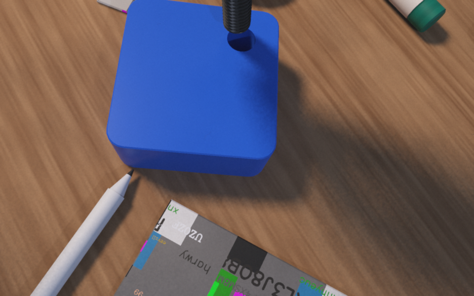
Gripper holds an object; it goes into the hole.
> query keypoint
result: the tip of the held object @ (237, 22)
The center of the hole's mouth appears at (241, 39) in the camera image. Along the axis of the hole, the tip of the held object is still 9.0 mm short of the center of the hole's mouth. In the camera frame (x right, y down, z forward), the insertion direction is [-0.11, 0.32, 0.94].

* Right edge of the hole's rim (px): (255, 41)
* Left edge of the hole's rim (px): (227, 36)
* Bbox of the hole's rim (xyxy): [227, 26, 255, 51]
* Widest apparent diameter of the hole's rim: 29 px
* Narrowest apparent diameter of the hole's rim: 24 px
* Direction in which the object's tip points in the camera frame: [0.00, 0.32, 0.95]
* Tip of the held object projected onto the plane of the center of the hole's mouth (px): (234, 35)
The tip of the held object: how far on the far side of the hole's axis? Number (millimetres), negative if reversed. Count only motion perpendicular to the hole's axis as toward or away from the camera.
1.2
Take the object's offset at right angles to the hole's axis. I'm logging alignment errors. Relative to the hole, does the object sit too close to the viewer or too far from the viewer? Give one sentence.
It sits too far from the viewer.
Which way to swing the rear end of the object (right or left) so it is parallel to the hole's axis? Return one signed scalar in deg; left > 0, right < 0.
-6
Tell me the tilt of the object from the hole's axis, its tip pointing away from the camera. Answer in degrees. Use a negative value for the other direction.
1
